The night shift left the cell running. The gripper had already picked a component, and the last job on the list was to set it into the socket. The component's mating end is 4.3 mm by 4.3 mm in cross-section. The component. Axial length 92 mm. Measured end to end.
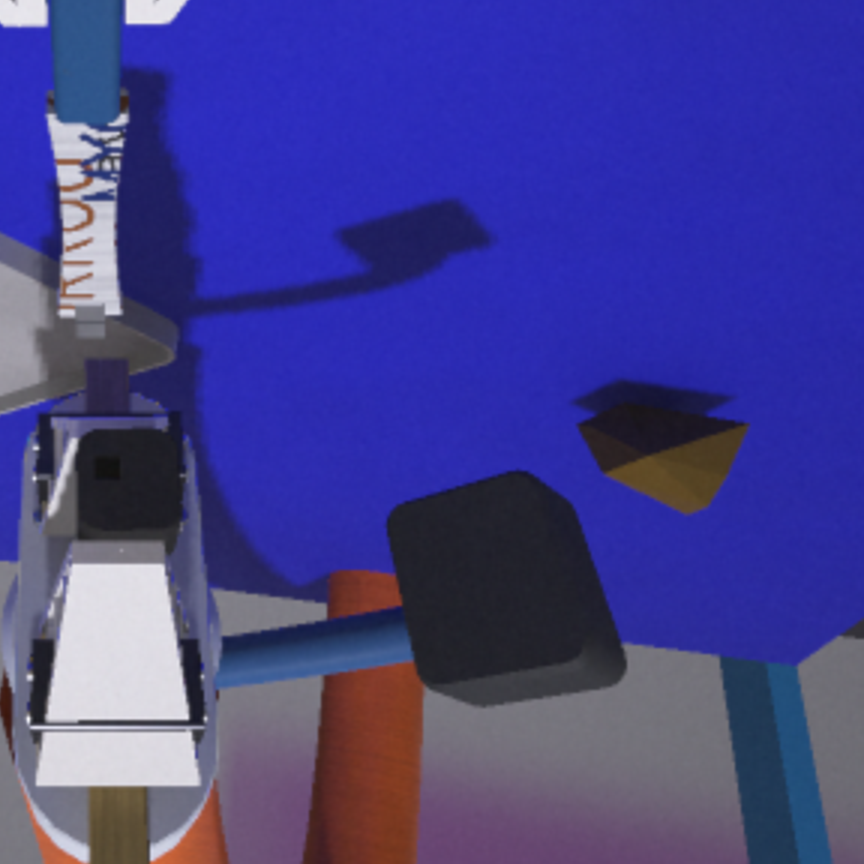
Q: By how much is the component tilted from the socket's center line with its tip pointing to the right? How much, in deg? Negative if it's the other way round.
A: 0.0
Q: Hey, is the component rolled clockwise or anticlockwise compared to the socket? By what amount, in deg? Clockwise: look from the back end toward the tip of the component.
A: Hard to tell from this view: somewhere between 19.0 degrees clockwise and 14.0 degrees anticlockwise. A closer look or another angle would help.
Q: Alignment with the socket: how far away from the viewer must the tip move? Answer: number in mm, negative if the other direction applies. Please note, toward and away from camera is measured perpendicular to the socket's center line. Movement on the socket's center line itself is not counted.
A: -3
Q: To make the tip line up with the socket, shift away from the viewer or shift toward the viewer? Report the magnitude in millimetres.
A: toward, 3 mm
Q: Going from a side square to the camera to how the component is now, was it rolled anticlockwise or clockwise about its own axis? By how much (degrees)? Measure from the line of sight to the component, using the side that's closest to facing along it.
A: Unclear from this view: somewhere between 25.0 degrees clockwise and 8.0 degrees anticlockwise. I'd look again from closer, or from another side.
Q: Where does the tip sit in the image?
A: (90, 326)
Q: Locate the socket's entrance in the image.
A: (107, 466)
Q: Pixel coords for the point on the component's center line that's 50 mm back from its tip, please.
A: (87, 93)
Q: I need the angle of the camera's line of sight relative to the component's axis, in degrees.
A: 32.2 degrees
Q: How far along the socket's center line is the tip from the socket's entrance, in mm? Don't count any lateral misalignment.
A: 45 mm
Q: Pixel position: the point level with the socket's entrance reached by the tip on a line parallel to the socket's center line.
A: (91, 451)
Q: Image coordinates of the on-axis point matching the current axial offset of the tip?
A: (109, 343)
